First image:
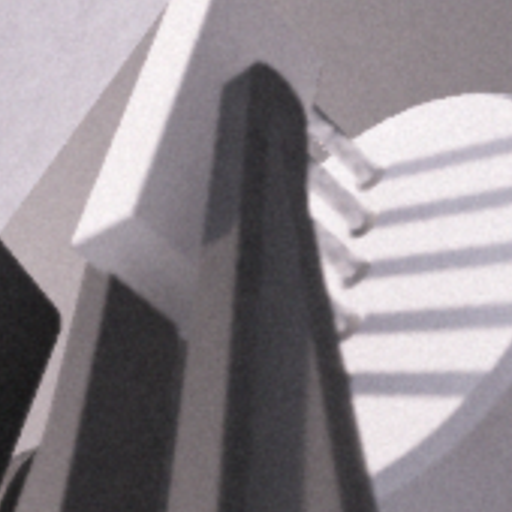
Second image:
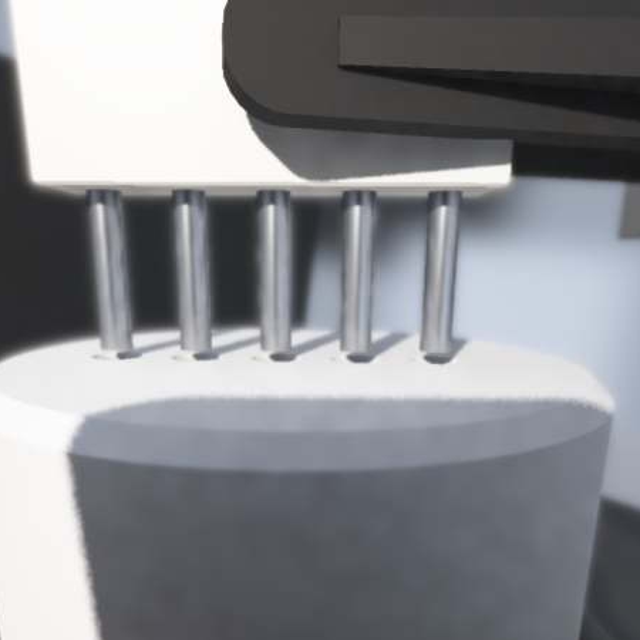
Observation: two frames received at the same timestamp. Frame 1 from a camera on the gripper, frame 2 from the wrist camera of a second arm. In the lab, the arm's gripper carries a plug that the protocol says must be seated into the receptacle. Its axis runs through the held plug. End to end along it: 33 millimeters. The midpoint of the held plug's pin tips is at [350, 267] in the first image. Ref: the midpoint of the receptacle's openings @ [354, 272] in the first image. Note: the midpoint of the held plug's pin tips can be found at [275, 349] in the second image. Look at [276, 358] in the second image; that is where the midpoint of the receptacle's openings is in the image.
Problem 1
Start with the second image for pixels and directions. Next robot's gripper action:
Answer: It's lined up and straight, so push it straight in.
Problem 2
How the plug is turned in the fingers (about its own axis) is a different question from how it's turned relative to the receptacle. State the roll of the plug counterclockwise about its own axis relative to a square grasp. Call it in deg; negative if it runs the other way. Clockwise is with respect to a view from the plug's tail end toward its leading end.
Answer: -11.6
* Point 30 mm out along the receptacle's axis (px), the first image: [179, 113]
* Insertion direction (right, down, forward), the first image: [0.65, 0.64, 0.41]
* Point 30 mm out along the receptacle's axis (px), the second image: [274, 14]
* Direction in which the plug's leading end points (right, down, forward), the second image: [-0.01, 0.96, 0.27]
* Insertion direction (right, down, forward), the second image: [-0.01, 0.96, 0.27]
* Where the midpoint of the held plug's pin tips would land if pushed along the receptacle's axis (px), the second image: [275, 358]
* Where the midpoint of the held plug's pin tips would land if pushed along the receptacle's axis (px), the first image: [354, 271]
